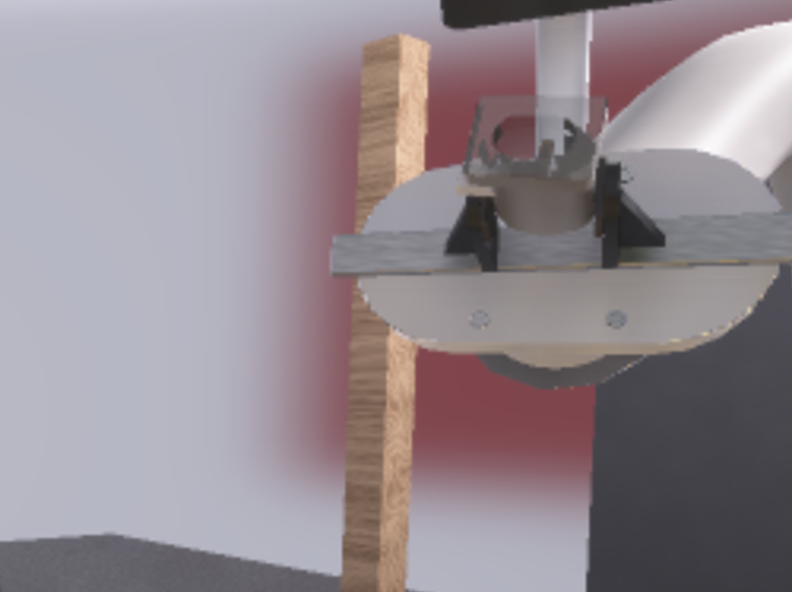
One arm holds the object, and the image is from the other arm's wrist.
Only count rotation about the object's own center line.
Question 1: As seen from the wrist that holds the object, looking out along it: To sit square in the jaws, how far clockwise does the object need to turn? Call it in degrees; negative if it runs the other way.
8
